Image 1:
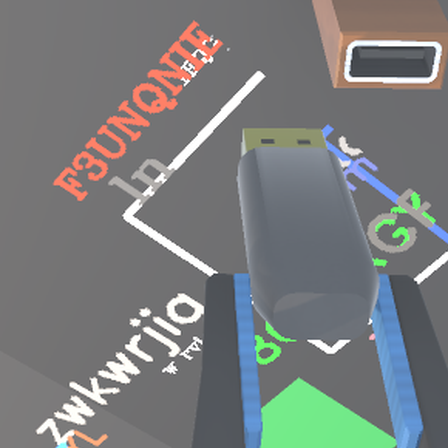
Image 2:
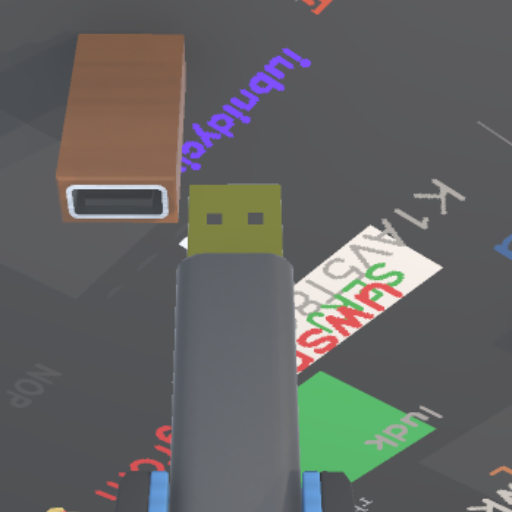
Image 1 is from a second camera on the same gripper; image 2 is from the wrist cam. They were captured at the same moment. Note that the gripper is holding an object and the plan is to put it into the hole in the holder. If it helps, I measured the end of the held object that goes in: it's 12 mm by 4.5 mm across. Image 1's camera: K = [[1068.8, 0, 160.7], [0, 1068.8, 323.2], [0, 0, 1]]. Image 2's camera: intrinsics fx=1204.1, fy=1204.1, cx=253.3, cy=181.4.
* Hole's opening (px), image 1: x=392, y=61
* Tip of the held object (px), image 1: x=281, y=141
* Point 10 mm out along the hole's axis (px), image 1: x=403, y=93
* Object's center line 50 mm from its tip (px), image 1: x=319, y=307
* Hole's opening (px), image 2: x=117, y=201
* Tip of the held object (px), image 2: x=235, y=193
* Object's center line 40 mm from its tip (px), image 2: x=235, y=480
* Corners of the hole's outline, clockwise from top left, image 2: x=71, y=188, x=161, y=189, x=163, y=214, x=74, y=214
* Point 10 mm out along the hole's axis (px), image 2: x=112, y=254
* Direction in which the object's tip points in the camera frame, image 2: [-0.01, -0.80, 0.60]
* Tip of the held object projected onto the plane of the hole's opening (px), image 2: x=235, y=153
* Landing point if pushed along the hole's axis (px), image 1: x=277, y=116
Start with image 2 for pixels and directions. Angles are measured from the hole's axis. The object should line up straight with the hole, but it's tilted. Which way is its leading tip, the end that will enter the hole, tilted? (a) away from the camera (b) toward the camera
b
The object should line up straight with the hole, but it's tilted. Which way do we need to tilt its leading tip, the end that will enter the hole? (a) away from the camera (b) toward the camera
a
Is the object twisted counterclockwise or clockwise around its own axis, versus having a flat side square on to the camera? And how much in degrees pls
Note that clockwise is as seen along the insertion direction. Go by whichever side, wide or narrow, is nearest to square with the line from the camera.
0°
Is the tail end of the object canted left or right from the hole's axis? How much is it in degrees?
Right, 1°
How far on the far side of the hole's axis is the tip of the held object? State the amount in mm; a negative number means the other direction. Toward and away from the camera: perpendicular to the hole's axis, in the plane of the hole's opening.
-10.8
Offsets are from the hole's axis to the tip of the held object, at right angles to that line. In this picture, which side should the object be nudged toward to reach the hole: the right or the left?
It should be nudged toward the left.
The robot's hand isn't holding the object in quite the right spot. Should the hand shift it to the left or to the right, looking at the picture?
It should shift it to the left.
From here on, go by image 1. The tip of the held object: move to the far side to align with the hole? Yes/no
No
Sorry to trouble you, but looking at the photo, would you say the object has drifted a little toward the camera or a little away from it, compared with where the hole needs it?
away
